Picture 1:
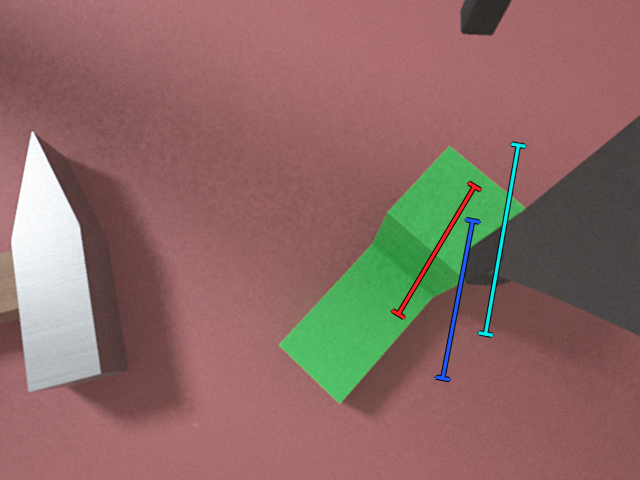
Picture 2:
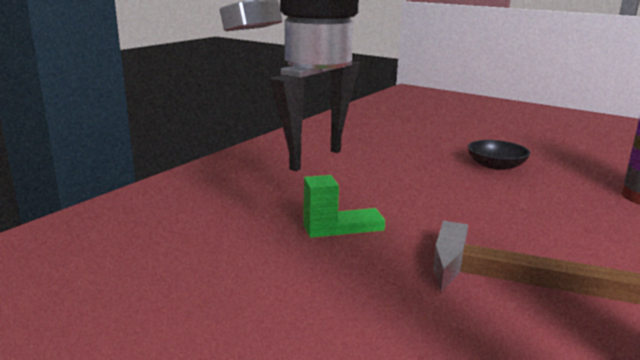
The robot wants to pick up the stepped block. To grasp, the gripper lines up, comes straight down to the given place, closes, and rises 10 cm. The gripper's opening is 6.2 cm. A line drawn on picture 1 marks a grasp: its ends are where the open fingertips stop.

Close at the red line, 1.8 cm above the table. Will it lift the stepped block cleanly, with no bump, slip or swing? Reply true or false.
true
